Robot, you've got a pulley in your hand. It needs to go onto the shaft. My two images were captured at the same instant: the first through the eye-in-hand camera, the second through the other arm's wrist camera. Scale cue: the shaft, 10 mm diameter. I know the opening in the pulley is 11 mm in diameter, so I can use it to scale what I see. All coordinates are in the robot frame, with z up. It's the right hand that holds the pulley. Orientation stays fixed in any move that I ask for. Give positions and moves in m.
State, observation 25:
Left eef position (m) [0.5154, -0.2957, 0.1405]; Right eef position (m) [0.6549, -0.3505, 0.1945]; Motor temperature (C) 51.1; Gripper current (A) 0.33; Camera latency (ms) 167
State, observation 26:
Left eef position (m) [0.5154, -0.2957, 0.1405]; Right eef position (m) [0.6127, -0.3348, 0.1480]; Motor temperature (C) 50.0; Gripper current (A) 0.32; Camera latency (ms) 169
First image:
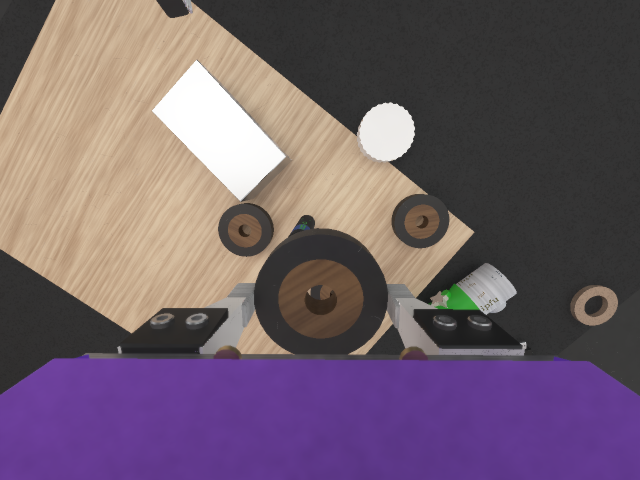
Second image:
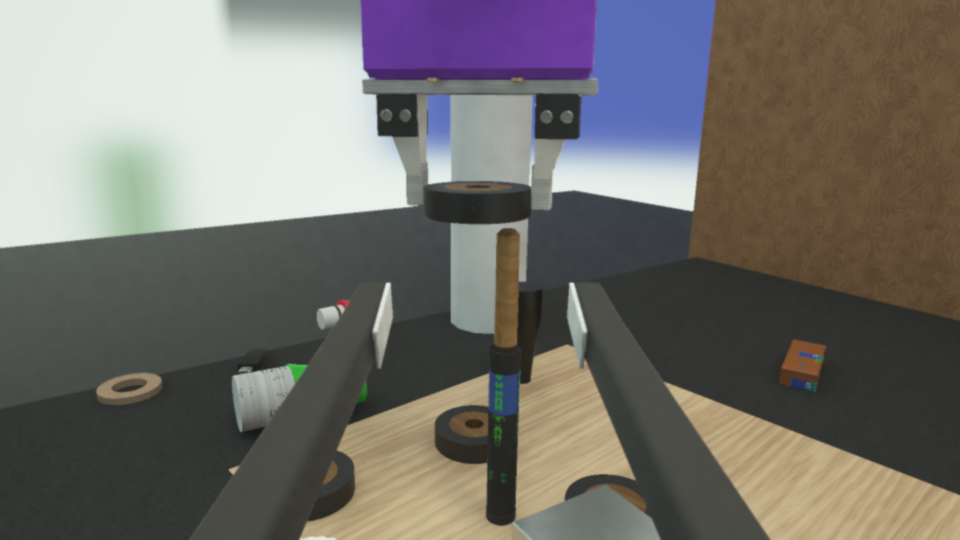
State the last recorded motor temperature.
50.0 C
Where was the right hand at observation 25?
[0.6549, -0.3505, 0.1945]
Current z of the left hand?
0.1405
